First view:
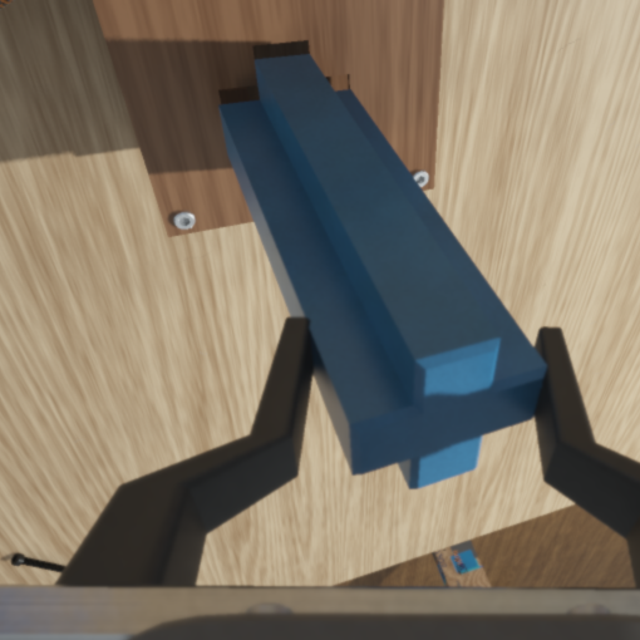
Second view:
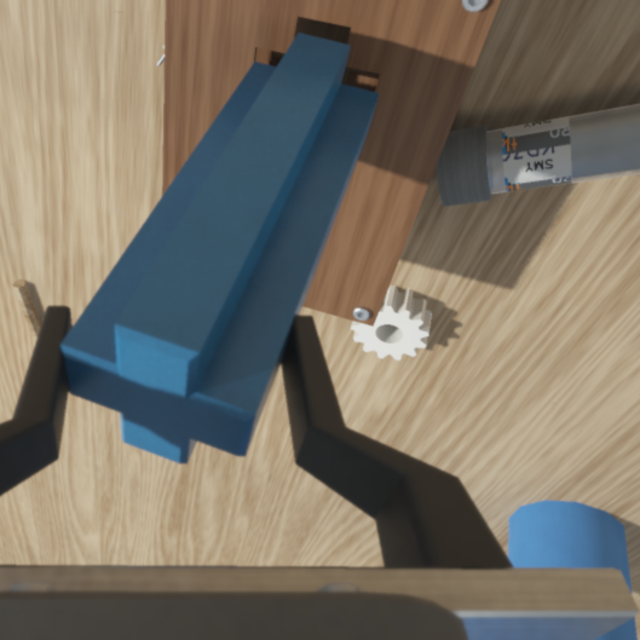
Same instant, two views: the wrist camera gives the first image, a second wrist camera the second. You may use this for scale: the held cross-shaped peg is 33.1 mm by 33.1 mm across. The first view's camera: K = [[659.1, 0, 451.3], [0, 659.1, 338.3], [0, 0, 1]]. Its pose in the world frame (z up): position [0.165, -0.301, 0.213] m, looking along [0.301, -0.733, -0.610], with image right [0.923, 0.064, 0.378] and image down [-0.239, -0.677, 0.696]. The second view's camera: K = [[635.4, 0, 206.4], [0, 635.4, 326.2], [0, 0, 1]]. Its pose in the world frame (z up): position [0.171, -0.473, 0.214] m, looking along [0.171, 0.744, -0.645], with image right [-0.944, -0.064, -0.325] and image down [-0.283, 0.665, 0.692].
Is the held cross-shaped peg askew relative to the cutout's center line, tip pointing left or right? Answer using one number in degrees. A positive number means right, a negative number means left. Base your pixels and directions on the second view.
1
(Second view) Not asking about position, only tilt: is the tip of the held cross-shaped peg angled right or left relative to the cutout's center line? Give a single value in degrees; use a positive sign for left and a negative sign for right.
-1
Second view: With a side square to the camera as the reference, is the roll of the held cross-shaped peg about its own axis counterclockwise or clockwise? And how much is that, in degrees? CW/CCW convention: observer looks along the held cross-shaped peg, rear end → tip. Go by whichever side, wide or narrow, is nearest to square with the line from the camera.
counterclockwise, 14 deg
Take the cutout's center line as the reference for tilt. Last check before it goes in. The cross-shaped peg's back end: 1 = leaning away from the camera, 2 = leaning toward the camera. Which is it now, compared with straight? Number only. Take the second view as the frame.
1
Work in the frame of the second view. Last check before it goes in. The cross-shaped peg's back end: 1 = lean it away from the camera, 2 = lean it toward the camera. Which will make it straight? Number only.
2
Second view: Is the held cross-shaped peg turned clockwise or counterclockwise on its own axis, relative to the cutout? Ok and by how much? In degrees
clockwise, 1 deg
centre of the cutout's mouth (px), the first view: (288, 106)
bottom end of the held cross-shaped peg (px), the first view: (288, 119)
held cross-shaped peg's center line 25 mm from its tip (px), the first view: (315, 169)
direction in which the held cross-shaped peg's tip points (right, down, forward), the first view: [-0.40, -0.67, 0.62]
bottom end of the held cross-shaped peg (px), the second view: (312, 98)
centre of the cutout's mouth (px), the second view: (311, 85)
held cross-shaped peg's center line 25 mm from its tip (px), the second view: (286, 148)
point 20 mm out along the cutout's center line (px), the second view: (294, 120)
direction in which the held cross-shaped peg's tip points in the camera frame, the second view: [0.35, -0.70, 0.62]
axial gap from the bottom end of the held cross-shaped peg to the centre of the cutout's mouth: 6.8 mm
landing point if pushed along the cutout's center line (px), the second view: (317, 87)
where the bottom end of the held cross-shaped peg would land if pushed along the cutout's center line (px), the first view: (282, 106)
